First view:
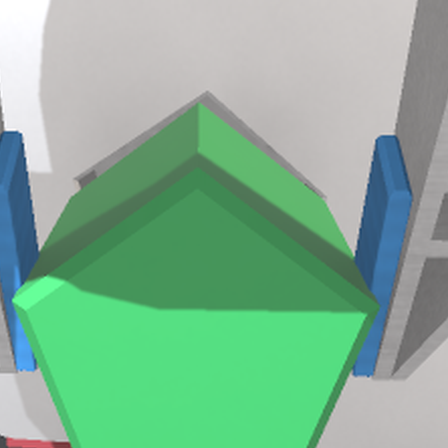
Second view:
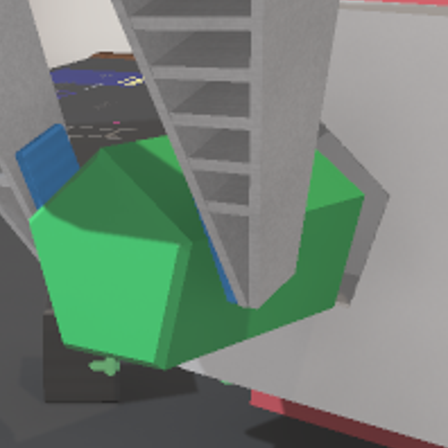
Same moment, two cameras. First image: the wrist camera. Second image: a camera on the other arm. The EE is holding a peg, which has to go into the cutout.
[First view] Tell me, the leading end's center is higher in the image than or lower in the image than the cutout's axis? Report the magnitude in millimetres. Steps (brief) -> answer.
Leading end at [196, 237], cutout at [197, 229]
Gap along the axis ≈ 3.9 mm
Pushed straight in, it lands at [196, 230]
Its miss has a component of 0.5 px down in the image
Scale that way ≈ 7.43 px/mm
Offset = 0.5 / 7.43 = 0.1 mm
Answer: 0.1 mm lower

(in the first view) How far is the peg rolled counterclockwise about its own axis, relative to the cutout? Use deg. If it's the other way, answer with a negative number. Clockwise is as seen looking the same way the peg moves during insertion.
3

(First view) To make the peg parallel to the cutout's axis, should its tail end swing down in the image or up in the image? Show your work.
Leading end at [196, 237]
30 mm back along its center line: [195, 315]
If it were straight, that would be at [195, 305]
The difference has a component of 9.5 px down in the image
At about 9.54 px/mm, that's 9.5 / 9.54 = 1.0 mm
Its tail end leans asin(1.0 / 30) = 2° that way, so its leading end points up in the image
Answer: up

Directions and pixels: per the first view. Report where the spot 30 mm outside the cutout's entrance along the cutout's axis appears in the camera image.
[195, 293]

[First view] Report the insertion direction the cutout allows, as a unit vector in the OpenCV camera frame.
[0.03, -0.41, 0.91]

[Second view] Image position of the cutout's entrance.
[302, 213]

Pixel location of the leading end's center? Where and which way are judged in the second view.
[287, 216]

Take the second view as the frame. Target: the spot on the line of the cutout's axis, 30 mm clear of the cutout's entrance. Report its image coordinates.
[181, 240]

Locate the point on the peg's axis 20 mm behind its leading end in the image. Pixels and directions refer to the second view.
[207, 238]

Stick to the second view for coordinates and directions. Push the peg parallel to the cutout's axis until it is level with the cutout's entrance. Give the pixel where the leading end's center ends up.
[302, 213]

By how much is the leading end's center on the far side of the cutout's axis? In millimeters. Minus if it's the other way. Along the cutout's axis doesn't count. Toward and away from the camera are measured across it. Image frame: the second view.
0.1
